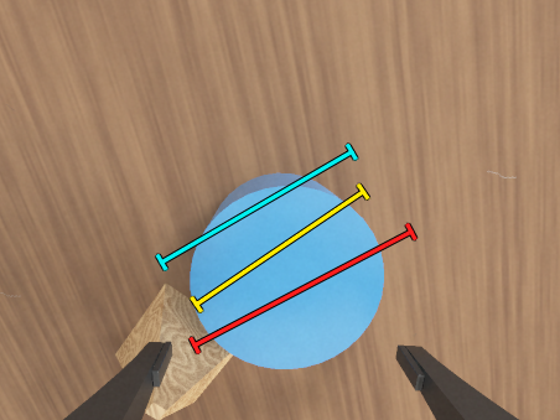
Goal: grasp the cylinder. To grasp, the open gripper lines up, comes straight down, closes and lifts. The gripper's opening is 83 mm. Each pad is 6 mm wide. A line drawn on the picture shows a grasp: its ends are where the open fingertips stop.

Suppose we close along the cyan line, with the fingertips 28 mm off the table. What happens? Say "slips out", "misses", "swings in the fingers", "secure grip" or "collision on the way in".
slips out
